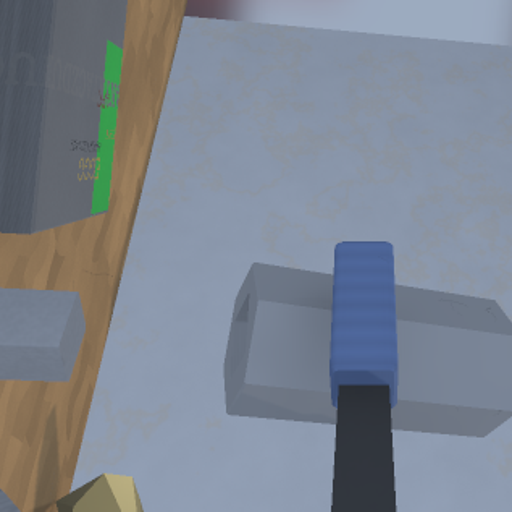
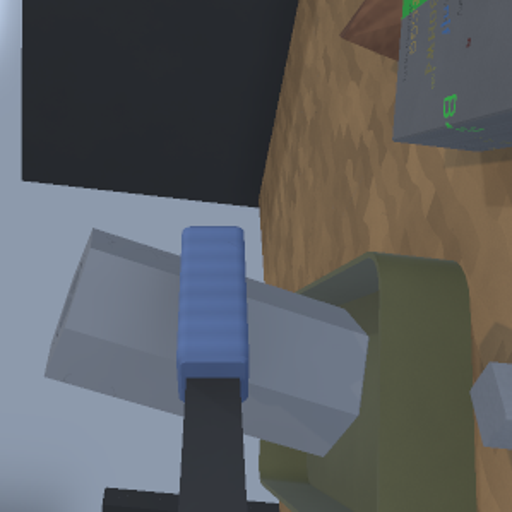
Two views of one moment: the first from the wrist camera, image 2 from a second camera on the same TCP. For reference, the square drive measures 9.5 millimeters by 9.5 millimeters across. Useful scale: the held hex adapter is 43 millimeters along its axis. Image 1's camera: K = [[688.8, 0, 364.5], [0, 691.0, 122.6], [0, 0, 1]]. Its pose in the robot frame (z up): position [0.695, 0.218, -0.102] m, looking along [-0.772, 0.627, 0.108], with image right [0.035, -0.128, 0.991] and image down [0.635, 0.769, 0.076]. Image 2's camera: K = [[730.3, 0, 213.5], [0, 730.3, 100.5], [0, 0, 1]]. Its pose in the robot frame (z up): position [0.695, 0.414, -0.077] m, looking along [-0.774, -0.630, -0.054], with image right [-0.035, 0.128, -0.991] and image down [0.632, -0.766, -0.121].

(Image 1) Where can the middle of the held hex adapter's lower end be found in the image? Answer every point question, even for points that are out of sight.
(239, 336)
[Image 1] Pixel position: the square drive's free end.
(73, 336)
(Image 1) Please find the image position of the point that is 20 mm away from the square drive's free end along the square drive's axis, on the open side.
(212, 342)
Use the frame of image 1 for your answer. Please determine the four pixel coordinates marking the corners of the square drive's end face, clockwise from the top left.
(78, 289), (86, 327), (68, 383), (58, 346)
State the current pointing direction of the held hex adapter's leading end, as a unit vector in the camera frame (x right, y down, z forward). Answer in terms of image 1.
[-0.93, -0.21, -0.30]
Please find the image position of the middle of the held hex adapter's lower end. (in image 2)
(336, 380)
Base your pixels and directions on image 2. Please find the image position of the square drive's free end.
(487, 403)
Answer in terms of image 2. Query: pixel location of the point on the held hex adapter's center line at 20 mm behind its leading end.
(216, 343)
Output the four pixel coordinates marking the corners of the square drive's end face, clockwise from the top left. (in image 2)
(490, 359), (507, 418), (483, 448), (469, 391)
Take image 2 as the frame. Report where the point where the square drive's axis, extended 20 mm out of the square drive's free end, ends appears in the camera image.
(361, 391)
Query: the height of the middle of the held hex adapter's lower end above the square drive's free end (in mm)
23.9
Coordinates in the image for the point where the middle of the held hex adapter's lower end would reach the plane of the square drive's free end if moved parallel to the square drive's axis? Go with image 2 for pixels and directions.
(485, 395)
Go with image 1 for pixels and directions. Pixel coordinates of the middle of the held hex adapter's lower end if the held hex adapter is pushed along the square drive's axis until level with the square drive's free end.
(76, 329)
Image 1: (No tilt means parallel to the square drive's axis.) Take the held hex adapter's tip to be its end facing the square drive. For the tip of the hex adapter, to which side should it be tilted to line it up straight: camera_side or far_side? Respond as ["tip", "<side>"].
["tip", "far_side"]
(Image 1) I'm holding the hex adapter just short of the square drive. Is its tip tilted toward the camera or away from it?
Toward the camera.
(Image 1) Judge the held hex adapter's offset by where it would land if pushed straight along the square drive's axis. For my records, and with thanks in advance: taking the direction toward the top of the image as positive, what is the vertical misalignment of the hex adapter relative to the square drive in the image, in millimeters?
+1.0 mm
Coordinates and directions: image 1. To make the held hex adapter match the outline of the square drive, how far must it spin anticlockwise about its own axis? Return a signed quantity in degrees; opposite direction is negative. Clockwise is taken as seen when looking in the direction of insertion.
-6
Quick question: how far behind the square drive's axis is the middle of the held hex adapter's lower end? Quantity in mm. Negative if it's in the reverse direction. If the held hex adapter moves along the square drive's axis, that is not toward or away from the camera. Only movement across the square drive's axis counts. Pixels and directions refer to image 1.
+0.8
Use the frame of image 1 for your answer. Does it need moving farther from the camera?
No.
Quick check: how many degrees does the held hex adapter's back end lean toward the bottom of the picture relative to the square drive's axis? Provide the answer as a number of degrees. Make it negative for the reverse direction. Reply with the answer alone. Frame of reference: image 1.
+4
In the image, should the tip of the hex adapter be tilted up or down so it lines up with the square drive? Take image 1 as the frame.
down
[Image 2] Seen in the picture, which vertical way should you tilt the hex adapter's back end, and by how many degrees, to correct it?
Down, 10°
